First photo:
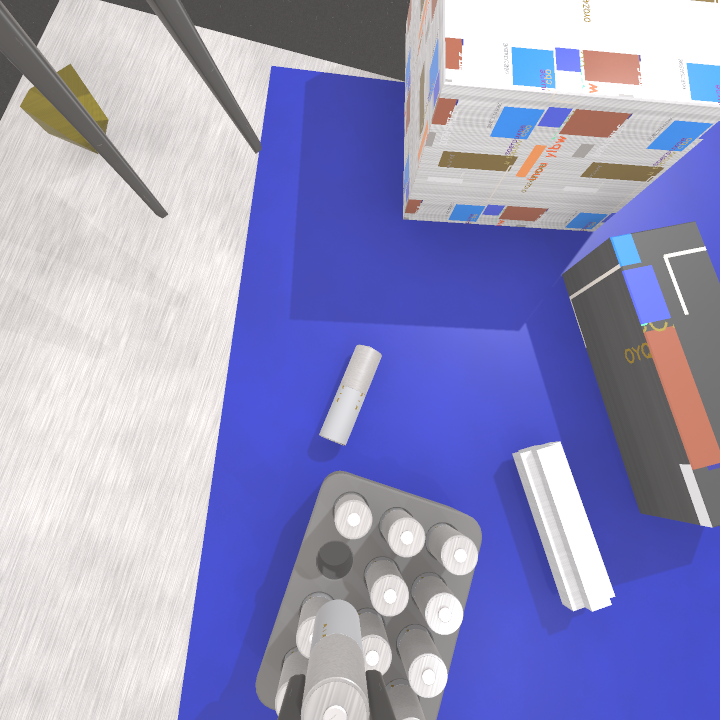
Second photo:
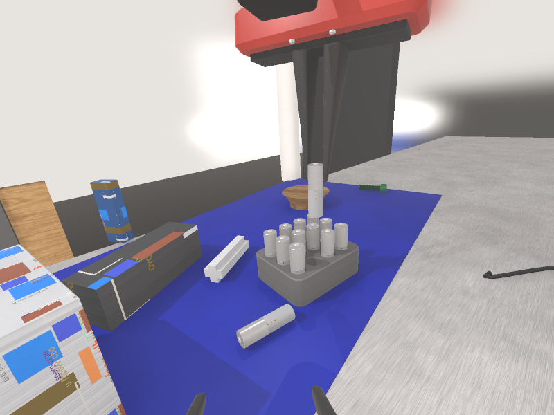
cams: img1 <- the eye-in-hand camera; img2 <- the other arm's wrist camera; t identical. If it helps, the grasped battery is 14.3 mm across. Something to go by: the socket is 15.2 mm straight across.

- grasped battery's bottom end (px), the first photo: (337, 623)
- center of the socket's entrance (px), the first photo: (335, 560)
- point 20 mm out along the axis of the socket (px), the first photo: (335, 573)
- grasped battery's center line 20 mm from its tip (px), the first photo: (336, 651)
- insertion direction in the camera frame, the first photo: [-0.07, 0.20, 0.98]
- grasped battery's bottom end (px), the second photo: (315, 215)
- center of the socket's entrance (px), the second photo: (313, 261)
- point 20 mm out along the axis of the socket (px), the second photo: (313, 243)
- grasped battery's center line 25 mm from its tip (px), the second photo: (315, 190)
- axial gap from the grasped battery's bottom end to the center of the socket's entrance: 46.9 mm
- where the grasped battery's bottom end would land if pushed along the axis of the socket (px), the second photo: (316, 257)
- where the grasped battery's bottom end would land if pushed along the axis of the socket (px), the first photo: (336, 581)

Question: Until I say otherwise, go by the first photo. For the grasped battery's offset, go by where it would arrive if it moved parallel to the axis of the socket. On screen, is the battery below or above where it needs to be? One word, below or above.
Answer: below

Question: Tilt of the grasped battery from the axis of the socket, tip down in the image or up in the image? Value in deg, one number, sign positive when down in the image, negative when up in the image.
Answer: 0

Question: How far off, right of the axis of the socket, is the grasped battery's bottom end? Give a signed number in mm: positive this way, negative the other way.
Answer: 0.6

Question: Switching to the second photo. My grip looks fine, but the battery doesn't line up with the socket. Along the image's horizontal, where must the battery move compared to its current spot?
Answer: To the left of it.

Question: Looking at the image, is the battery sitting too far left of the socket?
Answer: No
